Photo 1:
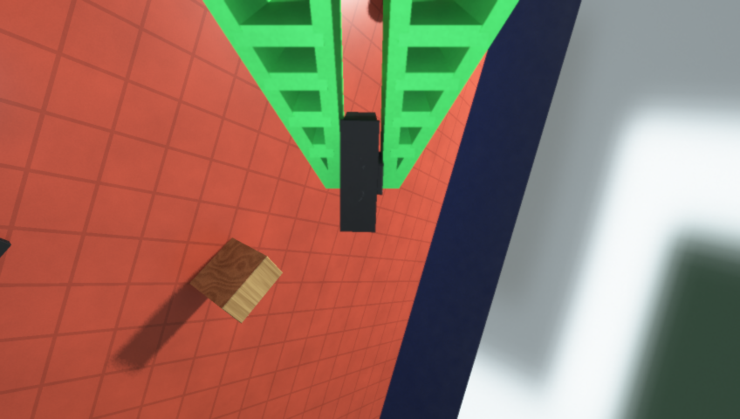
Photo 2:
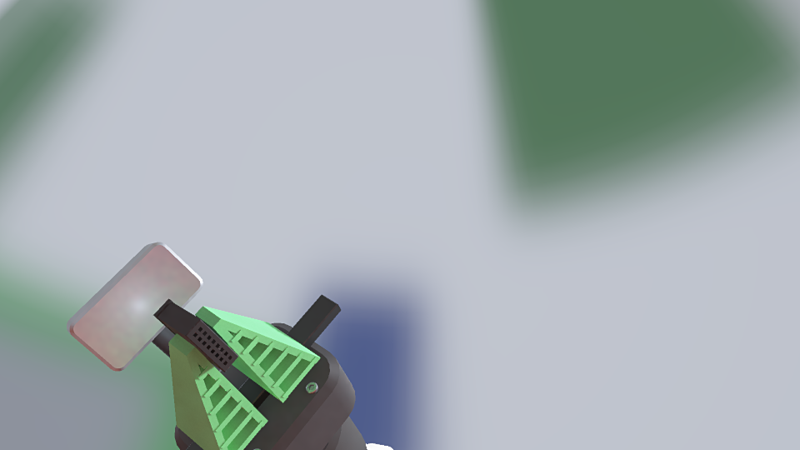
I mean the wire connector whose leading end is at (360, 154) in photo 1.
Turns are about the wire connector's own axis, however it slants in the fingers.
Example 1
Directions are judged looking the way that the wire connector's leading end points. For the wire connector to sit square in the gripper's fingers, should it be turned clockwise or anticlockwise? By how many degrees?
Anticlockwise, 1 deg
